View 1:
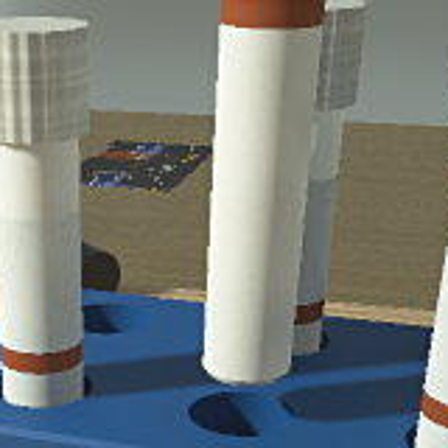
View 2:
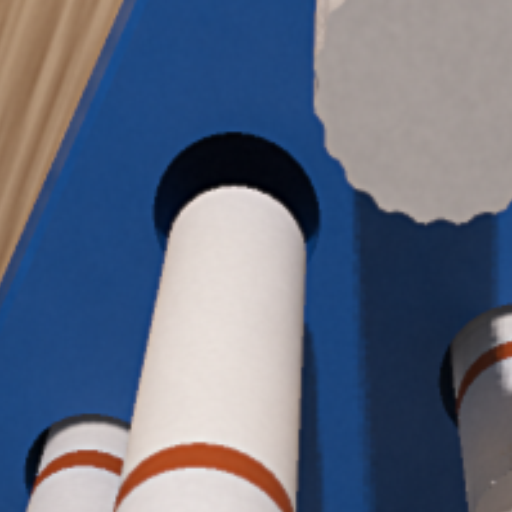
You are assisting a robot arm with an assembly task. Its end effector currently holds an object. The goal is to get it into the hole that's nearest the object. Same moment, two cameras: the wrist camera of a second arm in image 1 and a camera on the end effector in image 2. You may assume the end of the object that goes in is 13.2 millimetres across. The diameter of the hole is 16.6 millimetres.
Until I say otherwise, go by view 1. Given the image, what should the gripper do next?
It's lined up and straight, so slide it straight in.
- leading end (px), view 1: (246, 370)
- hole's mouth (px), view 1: (240, 413)
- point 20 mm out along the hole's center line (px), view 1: (249, 289)
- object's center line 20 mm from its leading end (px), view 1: (255, 241)
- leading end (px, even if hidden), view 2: (237, 253)
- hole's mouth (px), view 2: (236, 219)
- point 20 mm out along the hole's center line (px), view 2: (226, 306)
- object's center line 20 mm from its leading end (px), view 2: (226, 347)
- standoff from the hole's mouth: 7 mm
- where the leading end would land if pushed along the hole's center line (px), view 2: (240, 224)
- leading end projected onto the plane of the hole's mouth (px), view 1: (243, 411)
